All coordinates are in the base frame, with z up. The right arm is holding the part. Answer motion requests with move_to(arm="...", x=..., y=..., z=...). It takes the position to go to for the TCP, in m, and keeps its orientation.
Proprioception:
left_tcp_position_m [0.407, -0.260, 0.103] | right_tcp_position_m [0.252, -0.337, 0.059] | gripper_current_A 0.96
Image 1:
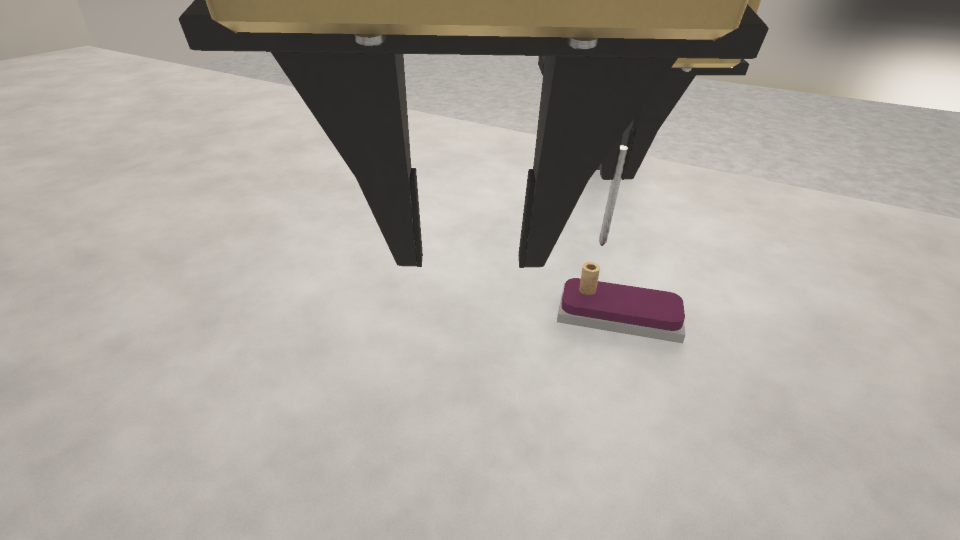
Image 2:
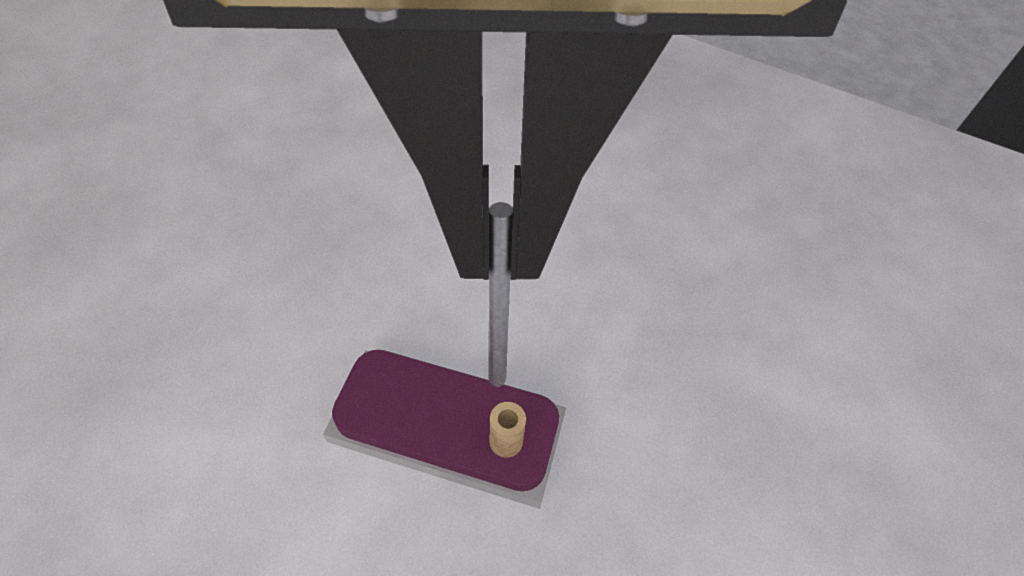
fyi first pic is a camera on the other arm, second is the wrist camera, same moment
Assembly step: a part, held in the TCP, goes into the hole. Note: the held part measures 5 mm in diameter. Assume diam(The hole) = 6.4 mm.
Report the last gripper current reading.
0.96 A
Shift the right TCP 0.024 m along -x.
move_to(arm="right", x=0.228, y=-0.337, z=0.059)
